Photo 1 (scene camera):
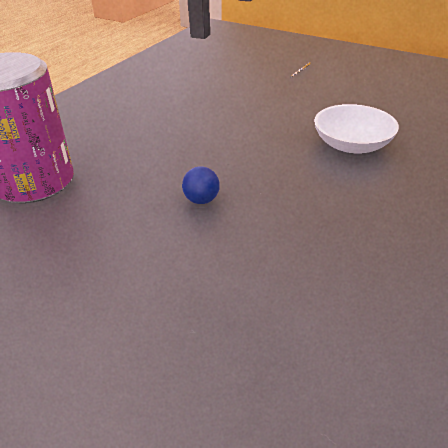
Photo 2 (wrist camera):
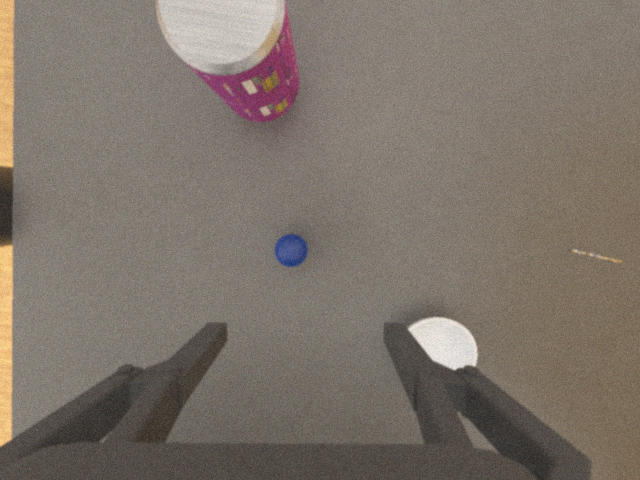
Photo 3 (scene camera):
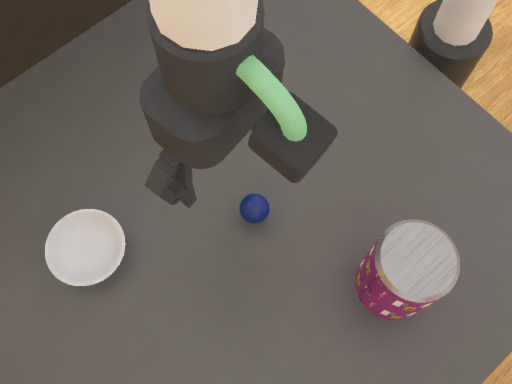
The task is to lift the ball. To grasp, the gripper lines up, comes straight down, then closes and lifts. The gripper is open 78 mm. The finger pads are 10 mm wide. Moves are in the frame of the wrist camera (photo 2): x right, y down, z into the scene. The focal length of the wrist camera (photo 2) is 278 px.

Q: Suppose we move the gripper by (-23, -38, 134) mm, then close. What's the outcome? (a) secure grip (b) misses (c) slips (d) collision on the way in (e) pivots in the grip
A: a
